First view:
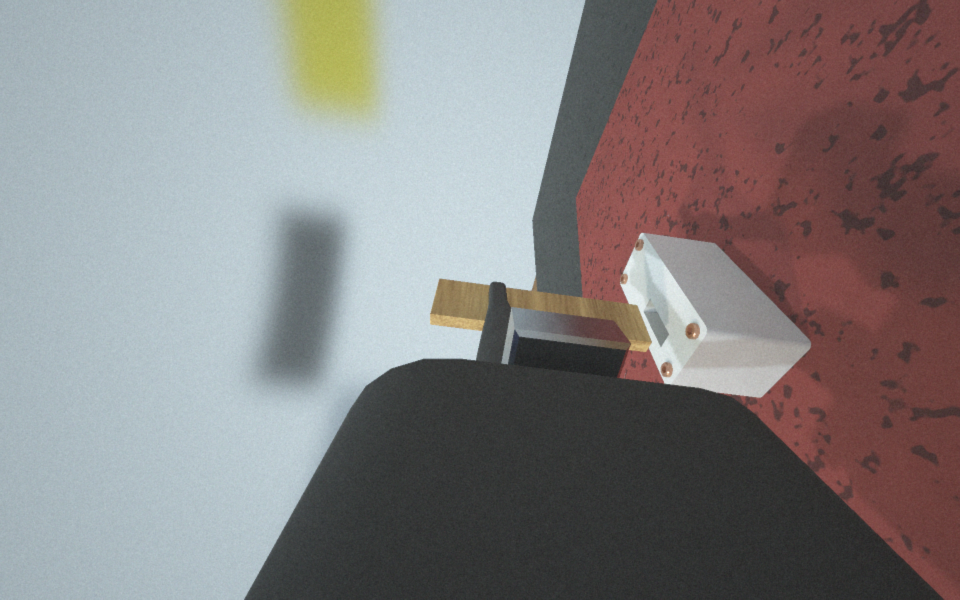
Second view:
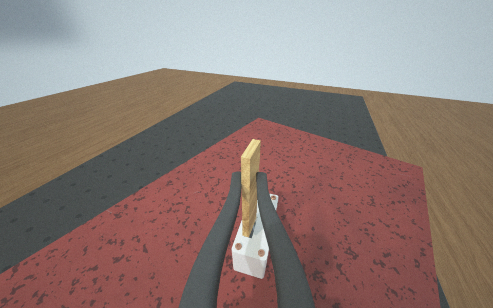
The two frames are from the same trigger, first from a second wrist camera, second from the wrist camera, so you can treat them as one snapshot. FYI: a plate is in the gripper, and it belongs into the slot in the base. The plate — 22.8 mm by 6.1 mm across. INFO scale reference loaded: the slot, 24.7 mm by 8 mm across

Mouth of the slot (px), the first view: (655, 321)
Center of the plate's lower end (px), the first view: (641, 327)
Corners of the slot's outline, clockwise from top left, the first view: (650, 298), (669, 334), (660, 347), (643, 311)
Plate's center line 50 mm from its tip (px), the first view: (529, 312)
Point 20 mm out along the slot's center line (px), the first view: (612, 316)
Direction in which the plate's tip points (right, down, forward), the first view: [0.99, 0.13, 0.05]
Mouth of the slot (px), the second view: (251, 226)
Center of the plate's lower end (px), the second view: (249, 226)
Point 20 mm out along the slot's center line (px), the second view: (251, 214)
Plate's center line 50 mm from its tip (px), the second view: (250, 190)
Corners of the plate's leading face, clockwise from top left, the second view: (250, 215), (256, 217), (248, 237), (242, 235)
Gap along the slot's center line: 7.9 mm
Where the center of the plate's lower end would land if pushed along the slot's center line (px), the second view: (249, 230)
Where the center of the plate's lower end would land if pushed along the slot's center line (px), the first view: (659, 329)

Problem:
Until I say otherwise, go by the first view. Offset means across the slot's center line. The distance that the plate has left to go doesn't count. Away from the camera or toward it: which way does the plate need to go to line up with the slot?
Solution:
away

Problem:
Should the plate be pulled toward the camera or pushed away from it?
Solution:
pushed

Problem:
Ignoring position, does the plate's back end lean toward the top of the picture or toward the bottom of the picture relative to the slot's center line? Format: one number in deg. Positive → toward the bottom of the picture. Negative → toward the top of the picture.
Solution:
0

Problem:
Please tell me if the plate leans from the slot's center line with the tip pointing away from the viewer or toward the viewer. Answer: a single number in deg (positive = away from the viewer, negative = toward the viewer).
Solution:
0

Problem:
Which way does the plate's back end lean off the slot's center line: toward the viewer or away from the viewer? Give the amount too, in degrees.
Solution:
0°

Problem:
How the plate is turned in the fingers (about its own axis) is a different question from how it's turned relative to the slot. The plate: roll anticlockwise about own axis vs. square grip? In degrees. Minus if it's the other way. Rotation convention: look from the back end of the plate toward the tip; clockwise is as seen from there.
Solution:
-19

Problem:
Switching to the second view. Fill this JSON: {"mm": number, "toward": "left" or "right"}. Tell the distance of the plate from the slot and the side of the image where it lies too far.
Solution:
{"mm": 1.3, "toward": "left"}

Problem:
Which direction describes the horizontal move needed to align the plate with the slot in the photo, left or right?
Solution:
Right
